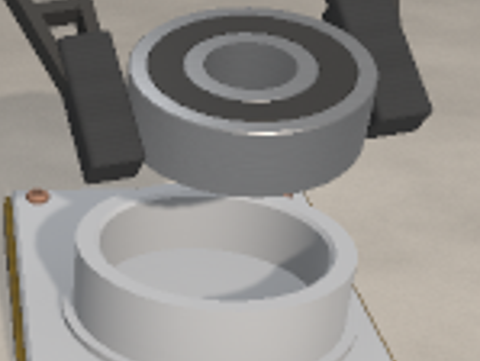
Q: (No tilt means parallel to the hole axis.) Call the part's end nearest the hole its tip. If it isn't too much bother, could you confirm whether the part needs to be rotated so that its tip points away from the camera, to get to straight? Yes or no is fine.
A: No
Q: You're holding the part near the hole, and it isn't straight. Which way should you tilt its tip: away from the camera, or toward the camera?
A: toward
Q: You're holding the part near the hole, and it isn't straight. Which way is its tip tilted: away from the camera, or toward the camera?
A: away
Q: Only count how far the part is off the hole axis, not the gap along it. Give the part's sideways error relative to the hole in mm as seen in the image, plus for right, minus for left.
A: +3 mm
